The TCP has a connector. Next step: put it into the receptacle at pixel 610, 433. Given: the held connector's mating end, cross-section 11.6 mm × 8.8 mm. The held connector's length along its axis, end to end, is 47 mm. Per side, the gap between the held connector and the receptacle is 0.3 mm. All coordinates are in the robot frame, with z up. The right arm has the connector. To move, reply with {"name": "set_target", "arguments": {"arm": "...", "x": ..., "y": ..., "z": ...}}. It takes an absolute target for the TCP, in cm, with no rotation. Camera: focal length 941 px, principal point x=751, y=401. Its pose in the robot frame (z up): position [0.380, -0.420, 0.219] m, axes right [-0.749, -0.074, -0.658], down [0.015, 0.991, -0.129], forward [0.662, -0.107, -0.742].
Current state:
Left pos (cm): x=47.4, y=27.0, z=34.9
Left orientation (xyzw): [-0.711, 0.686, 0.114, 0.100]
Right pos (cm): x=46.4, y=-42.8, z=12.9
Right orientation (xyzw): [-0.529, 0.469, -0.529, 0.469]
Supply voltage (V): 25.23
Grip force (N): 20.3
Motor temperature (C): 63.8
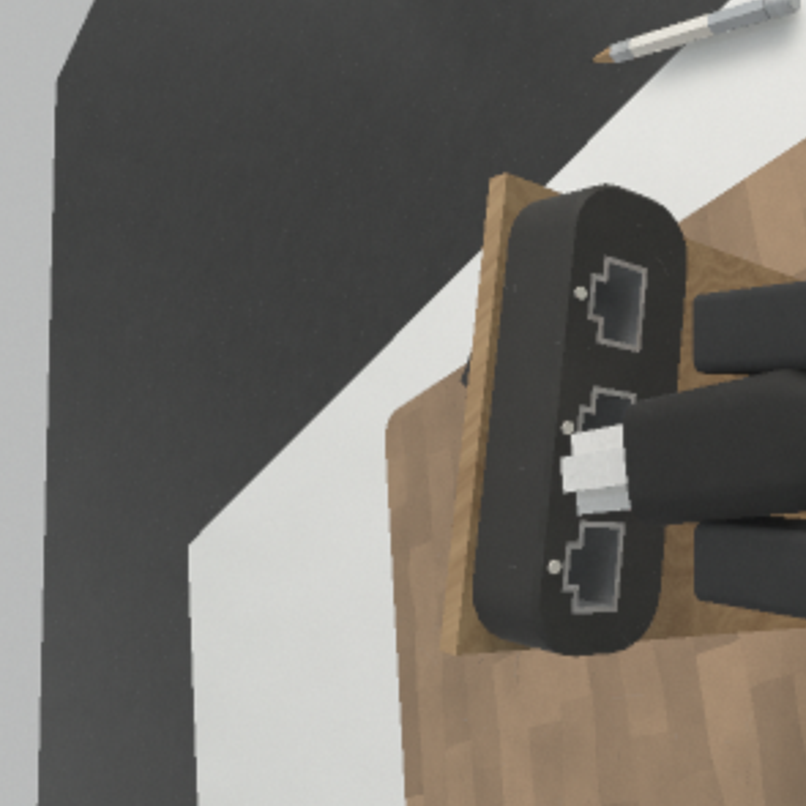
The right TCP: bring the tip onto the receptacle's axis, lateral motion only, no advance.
{"name": "set_target", "arguments": {"arm": "right", "x": 46.4, "y": -43.5, "z": 12.1}}
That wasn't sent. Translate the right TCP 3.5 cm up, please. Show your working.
Now at x=46.4, y=-42.8, z=12.9
Move by x=0.0, y=0.0, z=3.5
x: 46.4 + 0.0 = 46.4
y: -42.8 + 0.0 = -42.8
z: 12.9 + 3.5 = 16.4
Final answer: {"name": "set_target", "arguments": {"arm": "right", "x": 46.4, "y": -42.8, "z": 16.4}}
